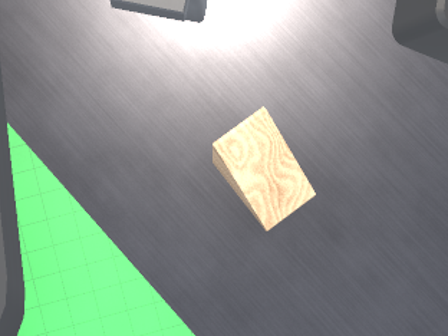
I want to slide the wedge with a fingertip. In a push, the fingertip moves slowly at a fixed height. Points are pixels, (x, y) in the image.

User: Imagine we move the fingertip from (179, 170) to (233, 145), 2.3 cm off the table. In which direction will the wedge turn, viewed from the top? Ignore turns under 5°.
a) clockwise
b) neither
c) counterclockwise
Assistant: a
